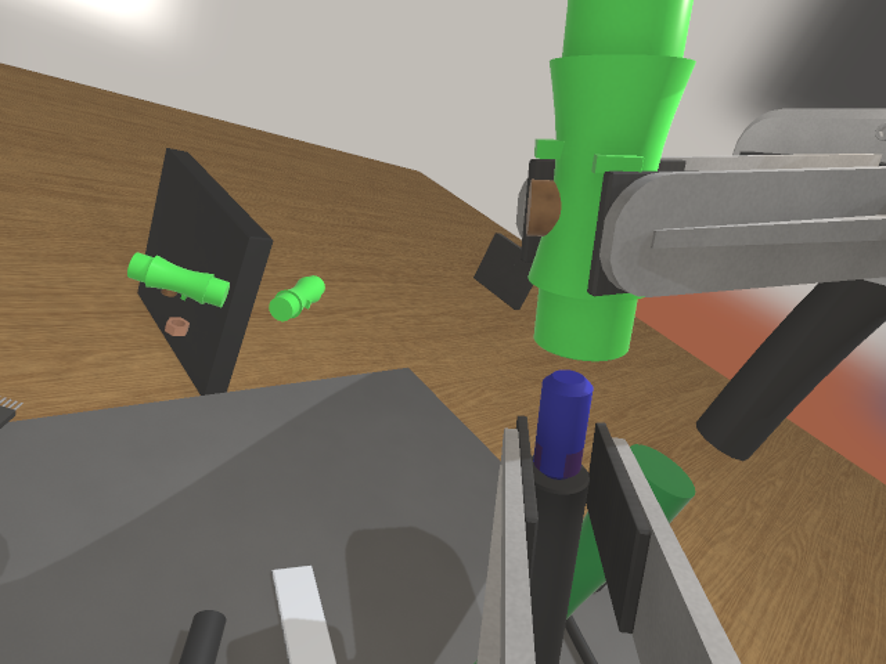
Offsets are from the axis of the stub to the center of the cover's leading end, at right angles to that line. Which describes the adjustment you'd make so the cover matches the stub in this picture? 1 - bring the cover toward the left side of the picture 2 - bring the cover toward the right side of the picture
1
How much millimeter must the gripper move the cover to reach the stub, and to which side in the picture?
1 mm to the left
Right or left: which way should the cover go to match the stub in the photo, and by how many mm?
Left, 1 mm
